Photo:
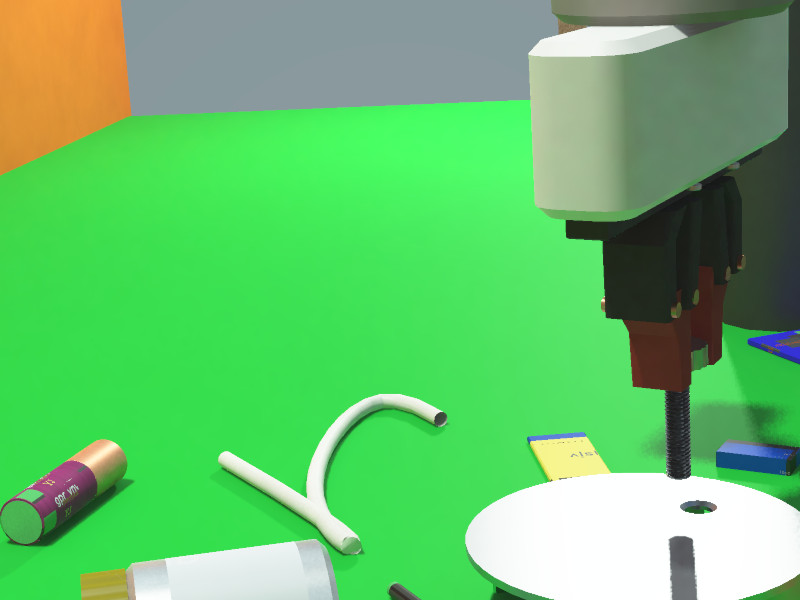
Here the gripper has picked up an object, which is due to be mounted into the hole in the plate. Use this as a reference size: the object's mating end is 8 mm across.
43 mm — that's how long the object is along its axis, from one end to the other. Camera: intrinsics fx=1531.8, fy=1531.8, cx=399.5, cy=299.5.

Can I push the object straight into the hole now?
Not yet. Shift the object 6 mm right and 2 mm to the far side. Then slide it straight in.
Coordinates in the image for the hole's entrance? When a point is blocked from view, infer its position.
(698, 507)
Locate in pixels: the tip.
(678, 475)
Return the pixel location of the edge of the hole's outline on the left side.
(684, 506)
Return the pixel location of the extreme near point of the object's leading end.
(678, 480)
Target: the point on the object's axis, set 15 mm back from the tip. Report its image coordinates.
(677, 430)
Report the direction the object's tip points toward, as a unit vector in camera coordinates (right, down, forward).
[0.06, 0.97, 0.25]
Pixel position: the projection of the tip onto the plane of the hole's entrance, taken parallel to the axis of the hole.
(678, 508)
